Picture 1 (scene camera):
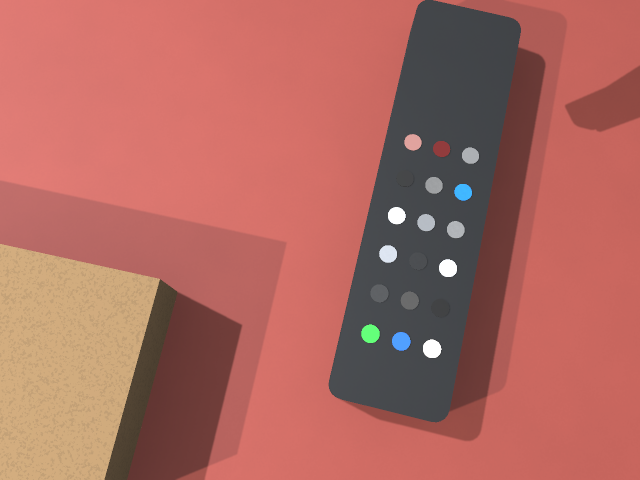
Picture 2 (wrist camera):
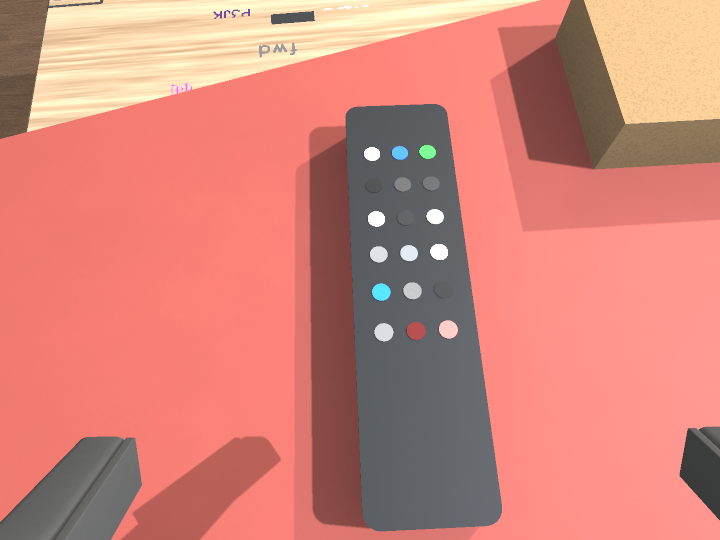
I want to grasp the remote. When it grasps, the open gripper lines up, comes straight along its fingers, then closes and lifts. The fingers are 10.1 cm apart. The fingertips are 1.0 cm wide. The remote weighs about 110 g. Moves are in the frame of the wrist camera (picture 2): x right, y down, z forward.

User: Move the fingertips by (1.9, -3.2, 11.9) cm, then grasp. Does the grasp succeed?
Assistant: Yes

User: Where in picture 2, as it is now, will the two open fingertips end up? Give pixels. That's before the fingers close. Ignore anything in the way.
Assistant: (306, 279) and (553, 275)

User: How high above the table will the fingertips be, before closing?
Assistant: 0.8 cm

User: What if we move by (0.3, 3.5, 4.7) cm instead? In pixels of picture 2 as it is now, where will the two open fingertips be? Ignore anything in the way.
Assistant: (222, 526) and (591, 520)

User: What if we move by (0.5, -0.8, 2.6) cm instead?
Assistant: (207, 385) and (638, 378)

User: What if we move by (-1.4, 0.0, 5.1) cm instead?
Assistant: (164, 396) and (525, 390)

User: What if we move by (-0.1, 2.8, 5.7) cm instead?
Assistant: (215, 488) and (562, 482)

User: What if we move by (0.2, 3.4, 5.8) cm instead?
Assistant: (226, 507) and (569, 500)

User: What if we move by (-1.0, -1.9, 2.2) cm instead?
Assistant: (137, 340) and (581, 333)

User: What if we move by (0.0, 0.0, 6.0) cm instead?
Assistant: (222, 388) and (561, 383)
